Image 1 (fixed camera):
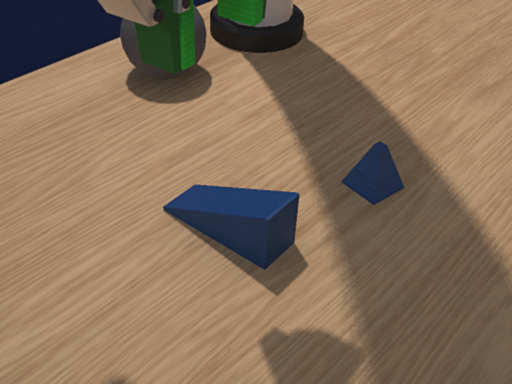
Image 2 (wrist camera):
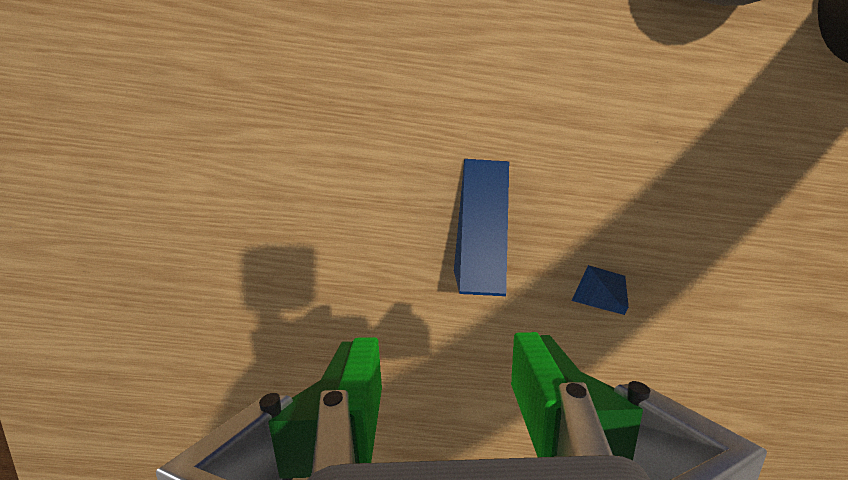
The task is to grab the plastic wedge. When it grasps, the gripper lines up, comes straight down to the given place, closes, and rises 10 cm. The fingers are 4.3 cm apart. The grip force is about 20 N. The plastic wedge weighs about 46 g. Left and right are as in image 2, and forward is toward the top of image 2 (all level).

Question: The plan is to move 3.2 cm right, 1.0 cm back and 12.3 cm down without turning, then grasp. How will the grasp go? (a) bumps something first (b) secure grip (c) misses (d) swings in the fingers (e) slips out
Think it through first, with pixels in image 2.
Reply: Open fingertips: (448, 258) and (512, 256)
Their height above the table: 1.9 cm
Way in: clear.
The fingers overlap it by 1.6 cm from their tips.
Width at the pads: 3.1 cm
Once gripped, the pads press on it about 5° from head-on.
Weight: about 46 g
Center of mass: (481, 239), 1.1 cm horizontally from the middle of where it's gripped
The pads can hold that.
Answer: b
